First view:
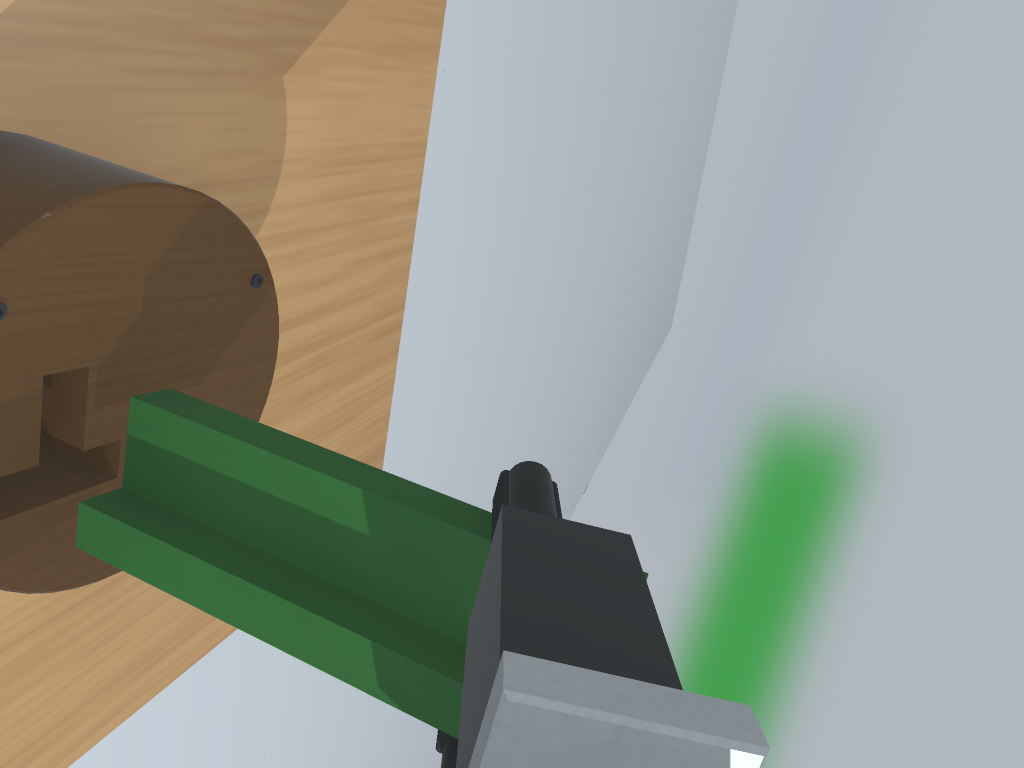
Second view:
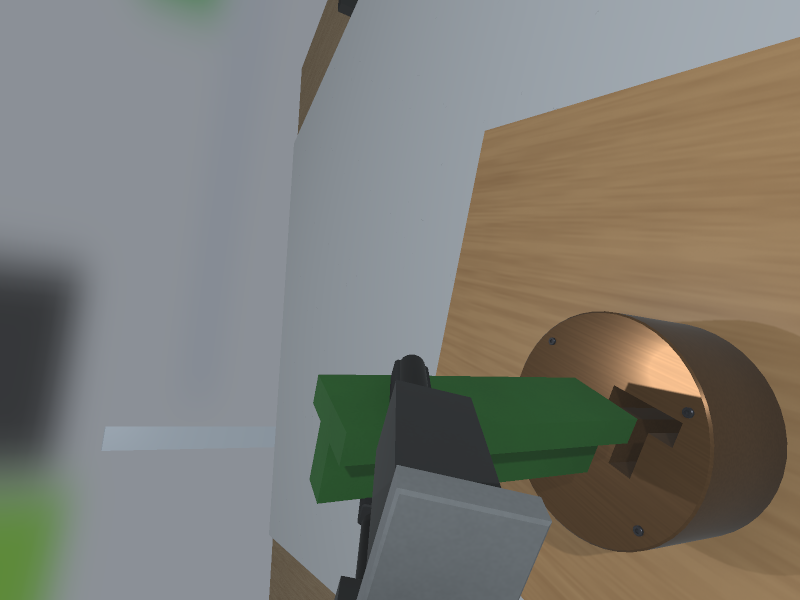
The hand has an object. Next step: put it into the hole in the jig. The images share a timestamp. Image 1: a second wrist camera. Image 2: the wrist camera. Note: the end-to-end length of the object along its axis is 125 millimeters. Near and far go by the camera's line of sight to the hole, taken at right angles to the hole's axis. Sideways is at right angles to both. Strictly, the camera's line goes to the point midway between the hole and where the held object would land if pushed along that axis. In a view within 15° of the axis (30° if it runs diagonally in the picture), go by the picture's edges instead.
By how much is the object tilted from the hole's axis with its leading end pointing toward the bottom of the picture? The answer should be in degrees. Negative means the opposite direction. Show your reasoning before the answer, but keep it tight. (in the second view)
Leading end at [590, 431]
50 mm back along its center line: [502, 436]
If it were straight, that would be at [503, 431]
The difference has a component of 4.6 px toward the bottom of the picture
At about 2.58 px/mm, that's 4.6 / 2.58 = 1.8 mm
Its tail end leans asin(1.8 / 50) = 2° that way, so its leading end points toward the top of the picture
Answer: -2
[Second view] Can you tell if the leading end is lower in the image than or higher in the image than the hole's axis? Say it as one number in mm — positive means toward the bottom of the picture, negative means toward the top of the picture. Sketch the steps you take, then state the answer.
Leading end at [590, 431], hole at [632, 437]
Gap along the axis ≈ 20.7 mm
Pushed straight in, it lands at [621, 430]
Its miss has a component of 6.8 px toward the top of the picture
Scale that way ≈ 2.25 px/mm
Offset = 6.8 / 2.25 = 3.0 mm
Answer: -3.0
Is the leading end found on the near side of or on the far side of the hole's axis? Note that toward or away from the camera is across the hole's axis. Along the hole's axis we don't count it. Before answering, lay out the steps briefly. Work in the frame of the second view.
The second view: leading end at [590, 431], hole at [632, 437]
The first view: leading end at [144, 458], hole at [62, 436]
Let g be the gap along the axis, d the offset away from the second view's camera, and s the offset downward in the second view
s ≈ -3.0 mm
In the second view it looks 16.4 mm out along the axis: 0.59 g + 0.81 d + 0.01 s = 16.4
In the first view it looks -3.9 mm across the axis (down is positive): -0.94 d - 0.34 s = -3.9
Solving: g = 20.7 mm, d = 5.2 mm
Answer: Far side
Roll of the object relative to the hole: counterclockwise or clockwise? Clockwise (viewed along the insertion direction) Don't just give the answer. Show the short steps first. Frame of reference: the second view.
Across its leading end, its midline runs from [577, 463] to [604, 396]
Matched to the hole, that would run from [579, 464] to [602, 395]
So it's rolled about 3° clockwise
Answer: Clockwise
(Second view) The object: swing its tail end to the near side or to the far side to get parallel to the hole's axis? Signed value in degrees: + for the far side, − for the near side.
-1
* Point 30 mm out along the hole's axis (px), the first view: [152, 481]
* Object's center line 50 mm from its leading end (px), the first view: [308, 529]
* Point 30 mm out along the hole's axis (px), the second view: [586, 438]
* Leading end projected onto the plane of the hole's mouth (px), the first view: [84, 429]
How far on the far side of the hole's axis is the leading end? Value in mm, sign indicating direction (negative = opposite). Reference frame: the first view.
4.7
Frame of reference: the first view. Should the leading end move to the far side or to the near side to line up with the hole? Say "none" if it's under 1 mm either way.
Near side
